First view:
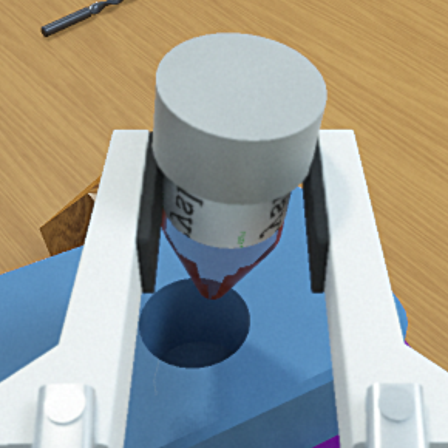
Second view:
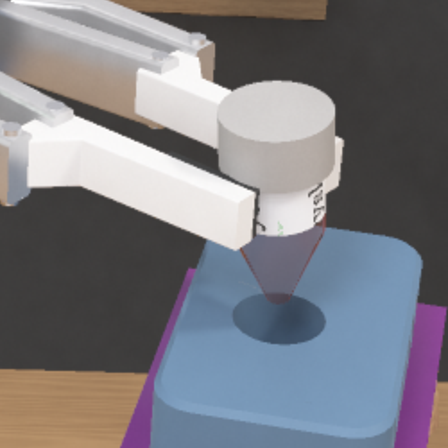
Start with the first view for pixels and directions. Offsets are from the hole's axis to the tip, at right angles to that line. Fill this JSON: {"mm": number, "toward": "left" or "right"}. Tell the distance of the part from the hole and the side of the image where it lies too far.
{"mm": 4, "toward": "right"}
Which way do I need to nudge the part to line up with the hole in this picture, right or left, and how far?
Left, 4 mm
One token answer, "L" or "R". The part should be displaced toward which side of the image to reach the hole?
L
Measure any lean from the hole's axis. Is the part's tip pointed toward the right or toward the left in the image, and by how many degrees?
Toward the left, 6°
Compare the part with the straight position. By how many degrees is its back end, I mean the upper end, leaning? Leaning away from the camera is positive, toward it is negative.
-2°
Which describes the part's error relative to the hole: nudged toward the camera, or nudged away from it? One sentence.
It's nudged away from the camera.
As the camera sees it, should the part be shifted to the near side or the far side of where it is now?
the near side
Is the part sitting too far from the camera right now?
Yes
